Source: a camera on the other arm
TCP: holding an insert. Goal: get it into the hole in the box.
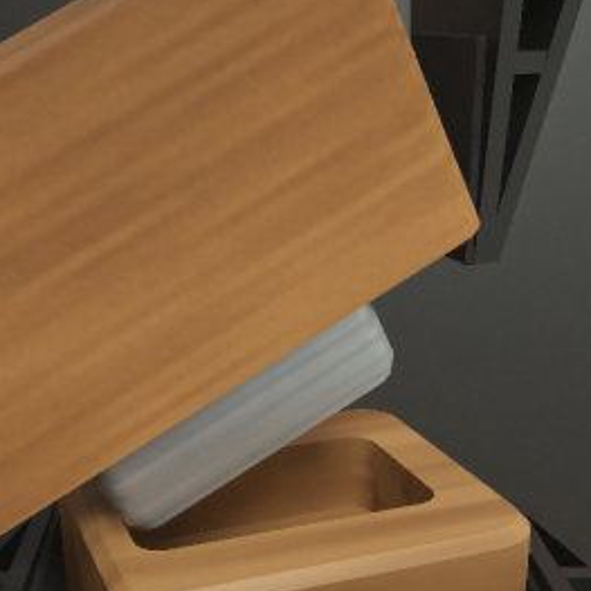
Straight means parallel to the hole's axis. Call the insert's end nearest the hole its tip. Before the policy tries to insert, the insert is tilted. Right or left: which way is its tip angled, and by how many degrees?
Right, 25 degrees
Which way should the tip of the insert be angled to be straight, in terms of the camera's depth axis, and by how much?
Toward the camera, 9°
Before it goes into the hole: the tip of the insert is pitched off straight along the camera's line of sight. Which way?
Away from the lens
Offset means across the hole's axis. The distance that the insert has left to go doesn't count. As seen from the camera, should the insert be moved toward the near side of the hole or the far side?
near
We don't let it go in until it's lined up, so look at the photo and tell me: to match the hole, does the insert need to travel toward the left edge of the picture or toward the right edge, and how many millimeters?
Toward the right edge, 2 mm
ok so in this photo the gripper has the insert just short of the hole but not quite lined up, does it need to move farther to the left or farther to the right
farther to the right
